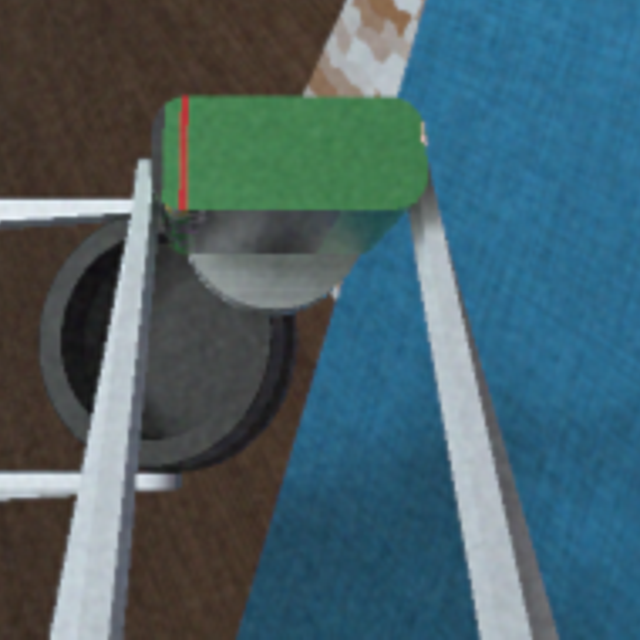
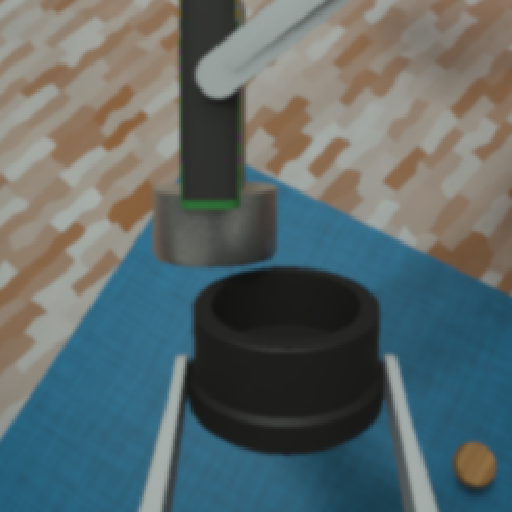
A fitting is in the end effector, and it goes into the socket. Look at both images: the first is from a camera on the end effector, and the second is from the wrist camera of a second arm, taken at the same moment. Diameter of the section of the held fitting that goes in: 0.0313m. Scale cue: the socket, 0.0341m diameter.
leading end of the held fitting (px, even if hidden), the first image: x=270, y=222
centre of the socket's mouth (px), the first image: x=153, y=332
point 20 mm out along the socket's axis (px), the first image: x=124, y=325
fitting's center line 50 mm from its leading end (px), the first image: x=284, y=171
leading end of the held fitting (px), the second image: x=215, y=255
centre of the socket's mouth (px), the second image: x=286, y=302
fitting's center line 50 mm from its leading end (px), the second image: x=214, y=57
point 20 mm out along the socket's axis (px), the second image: x=286, y=219
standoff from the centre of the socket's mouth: 2.9 mm
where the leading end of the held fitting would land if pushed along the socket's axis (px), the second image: x=215, y=265
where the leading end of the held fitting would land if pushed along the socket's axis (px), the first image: x=273, y=225
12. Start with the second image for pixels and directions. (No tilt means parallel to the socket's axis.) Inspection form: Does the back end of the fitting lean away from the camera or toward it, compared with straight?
The back end leans 11° away from the camera.
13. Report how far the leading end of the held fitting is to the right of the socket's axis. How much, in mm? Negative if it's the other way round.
-16.8
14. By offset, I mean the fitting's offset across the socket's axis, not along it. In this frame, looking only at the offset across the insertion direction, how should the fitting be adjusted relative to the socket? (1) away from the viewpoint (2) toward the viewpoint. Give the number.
2
